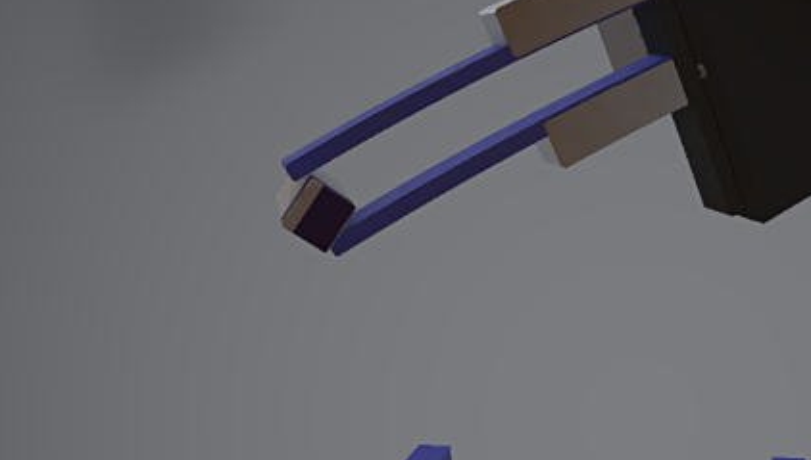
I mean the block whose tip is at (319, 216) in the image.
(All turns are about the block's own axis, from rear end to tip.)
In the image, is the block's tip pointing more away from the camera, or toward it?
toward

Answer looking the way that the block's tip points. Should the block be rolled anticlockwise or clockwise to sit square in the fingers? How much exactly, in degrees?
anticlockwise, 27 deg
